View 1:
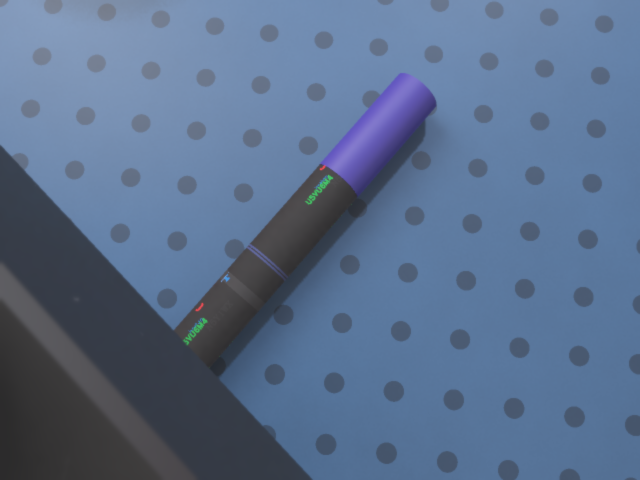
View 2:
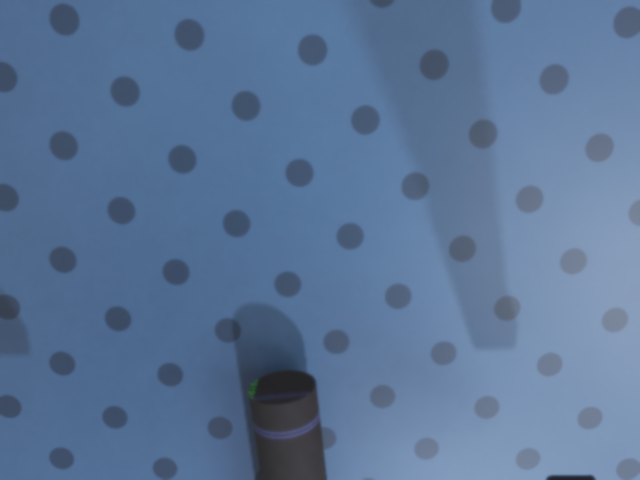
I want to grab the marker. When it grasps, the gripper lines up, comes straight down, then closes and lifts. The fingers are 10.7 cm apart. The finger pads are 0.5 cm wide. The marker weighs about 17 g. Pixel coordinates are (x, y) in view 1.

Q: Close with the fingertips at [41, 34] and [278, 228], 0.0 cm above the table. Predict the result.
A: A finger hits the marker on the way in.
